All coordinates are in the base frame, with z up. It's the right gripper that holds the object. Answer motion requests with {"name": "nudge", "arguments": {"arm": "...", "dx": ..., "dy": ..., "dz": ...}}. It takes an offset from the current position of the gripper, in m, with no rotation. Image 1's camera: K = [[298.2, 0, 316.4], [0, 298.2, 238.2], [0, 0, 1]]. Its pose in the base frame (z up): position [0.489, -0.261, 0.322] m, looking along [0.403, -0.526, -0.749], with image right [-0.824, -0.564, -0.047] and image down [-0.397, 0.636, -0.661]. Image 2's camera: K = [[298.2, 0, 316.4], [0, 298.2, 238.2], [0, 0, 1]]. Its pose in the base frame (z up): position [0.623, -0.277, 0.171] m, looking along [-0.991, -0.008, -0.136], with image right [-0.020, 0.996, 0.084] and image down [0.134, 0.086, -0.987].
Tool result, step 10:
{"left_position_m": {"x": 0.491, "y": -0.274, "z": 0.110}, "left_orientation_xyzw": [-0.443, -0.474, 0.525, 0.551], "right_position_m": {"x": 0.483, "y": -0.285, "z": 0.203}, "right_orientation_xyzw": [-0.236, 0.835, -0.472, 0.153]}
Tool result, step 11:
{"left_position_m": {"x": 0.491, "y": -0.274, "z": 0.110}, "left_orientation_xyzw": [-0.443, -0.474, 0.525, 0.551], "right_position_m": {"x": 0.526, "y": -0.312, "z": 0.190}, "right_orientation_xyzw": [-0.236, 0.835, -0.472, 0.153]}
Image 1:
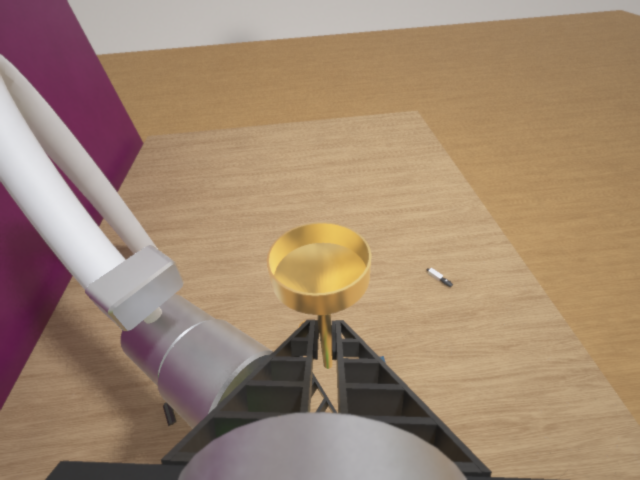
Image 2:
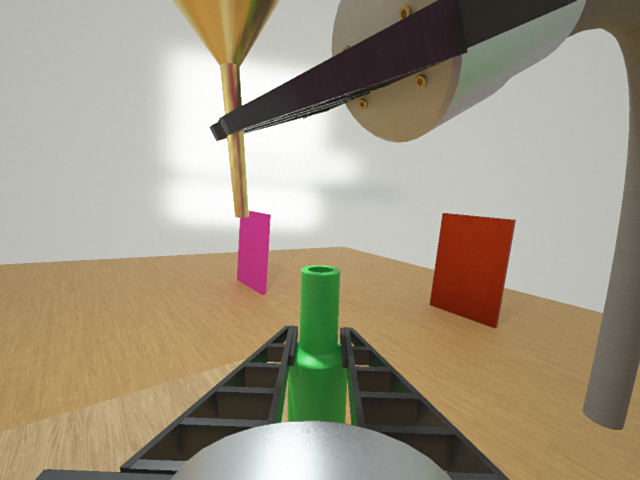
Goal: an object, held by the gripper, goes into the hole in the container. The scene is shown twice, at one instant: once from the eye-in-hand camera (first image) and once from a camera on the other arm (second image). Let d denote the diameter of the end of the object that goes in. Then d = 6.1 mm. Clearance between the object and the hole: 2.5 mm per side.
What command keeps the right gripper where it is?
{"name": "nudge", "arguments": {"arm": "right", "dx": 0.000, "dy": 0.000, "dz": 0.000}}
